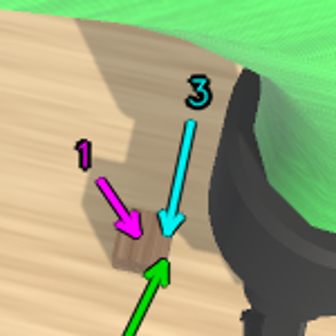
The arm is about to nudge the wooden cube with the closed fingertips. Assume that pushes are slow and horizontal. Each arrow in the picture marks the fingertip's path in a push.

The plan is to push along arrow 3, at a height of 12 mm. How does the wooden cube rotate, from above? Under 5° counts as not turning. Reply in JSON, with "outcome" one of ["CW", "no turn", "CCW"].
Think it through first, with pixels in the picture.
The push goes from (191, 123) to (167, 232).
In the picture, it goes mostly down.
The center of mass is at (143, 242).
The push's line passes right of the center of mass.
Pushing down, right of the center of mass, turns it clockwise.
Answer: {"outcome": "CW"}
